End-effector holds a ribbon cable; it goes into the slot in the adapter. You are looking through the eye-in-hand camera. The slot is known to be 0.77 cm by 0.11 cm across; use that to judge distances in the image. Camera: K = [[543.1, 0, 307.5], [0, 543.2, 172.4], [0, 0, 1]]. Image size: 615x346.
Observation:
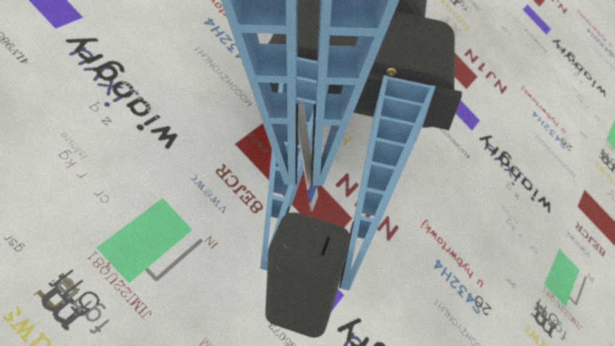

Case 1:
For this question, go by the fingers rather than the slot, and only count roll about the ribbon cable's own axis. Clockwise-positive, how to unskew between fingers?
-15°

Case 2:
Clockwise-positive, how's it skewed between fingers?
+15°

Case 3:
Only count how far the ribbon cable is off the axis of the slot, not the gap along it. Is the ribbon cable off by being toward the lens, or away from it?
Away from the lens, 9.6 mm.

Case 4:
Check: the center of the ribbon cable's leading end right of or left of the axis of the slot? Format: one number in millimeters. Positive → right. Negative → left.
-6.1

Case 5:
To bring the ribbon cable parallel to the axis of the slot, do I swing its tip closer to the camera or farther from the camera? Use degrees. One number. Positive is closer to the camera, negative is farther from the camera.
-4

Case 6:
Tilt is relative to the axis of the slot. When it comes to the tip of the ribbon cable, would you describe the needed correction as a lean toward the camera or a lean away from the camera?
Away

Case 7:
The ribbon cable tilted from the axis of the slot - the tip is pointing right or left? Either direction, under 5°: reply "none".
right

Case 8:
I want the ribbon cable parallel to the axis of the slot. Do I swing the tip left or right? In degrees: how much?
left, 12°

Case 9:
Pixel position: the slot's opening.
(325, 245)

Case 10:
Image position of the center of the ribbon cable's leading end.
(314, 203)

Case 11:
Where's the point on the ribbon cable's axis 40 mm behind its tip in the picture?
(298, 106)

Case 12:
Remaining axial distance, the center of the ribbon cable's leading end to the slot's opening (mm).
9.4 mm

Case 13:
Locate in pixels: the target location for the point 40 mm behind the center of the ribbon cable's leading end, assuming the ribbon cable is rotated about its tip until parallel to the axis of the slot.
(327, 115)

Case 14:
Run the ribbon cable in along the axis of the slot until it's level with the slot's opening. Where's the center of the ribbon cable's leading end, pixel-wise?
(311, 219)
